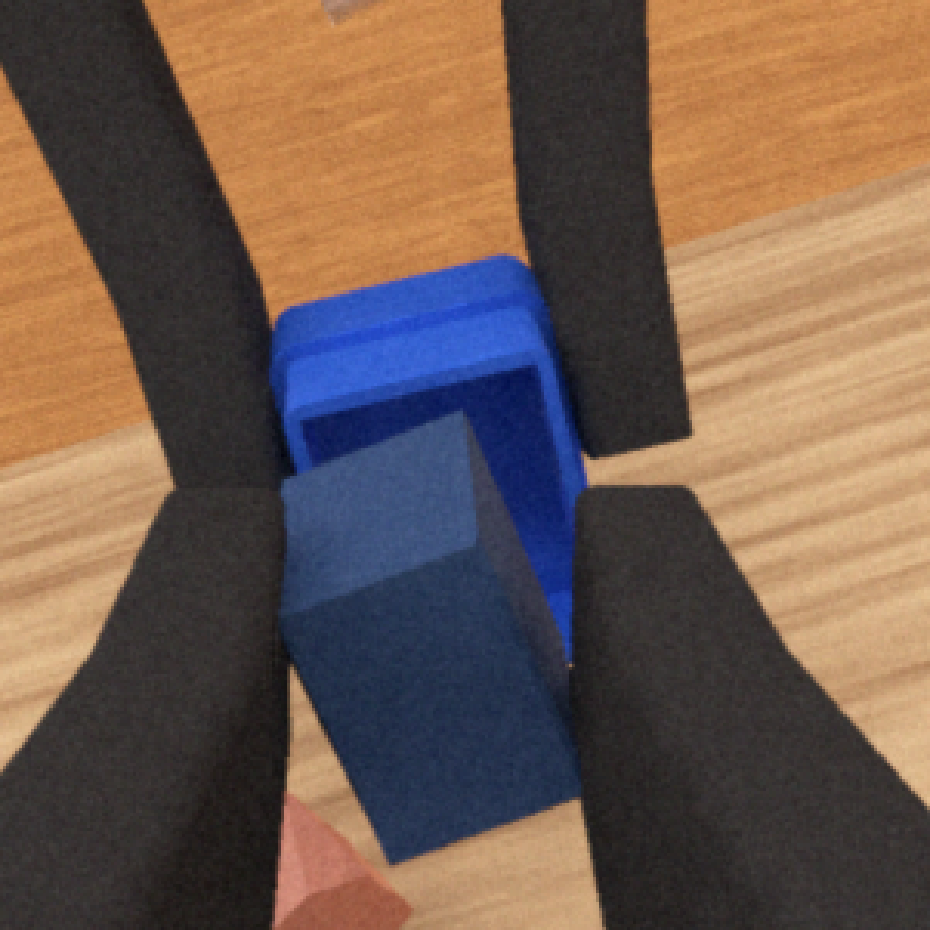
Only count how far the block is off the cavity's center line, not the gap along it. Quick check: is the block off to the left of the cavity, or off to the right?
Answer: It's off to the left.
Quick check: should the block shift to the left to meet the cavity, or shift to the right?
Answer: It should shift to the right.
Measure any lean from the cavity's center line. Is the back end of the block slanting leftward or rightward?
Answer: It slants leftward.
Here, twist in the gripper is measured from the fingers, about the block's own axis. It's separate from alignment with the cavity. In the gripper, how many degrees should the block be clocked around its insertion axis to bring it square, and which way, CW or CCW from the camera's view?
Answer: 23° CW
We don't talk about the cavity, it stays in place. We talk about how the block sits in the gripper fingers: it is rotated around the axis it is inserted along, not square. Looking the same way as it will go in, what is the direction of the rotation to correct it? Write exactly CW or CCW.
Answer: CW
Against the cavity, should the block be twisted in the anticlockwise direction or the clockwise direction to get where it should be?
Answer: clockwise
